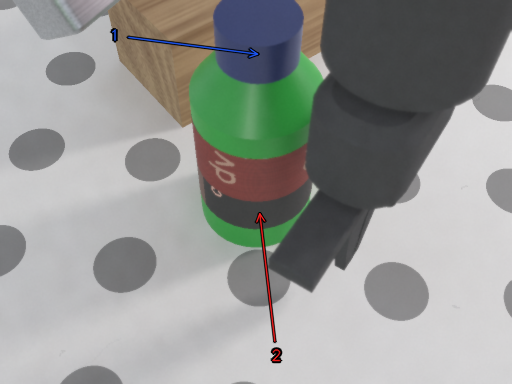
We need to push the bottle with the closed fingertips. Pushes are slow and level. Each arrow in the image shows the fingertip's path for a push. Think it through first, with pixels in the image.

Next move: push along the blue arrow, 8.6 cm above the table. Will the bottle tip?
Center of mass: (256, 138)
Path: (128, 37) to (257, 54)
The push is 8.6 cm up, and the edge of the base is 2.4 cm past the center of mass.
Tipping takes table friction over about 0.3, and most tables have more.
Answer: Yes.
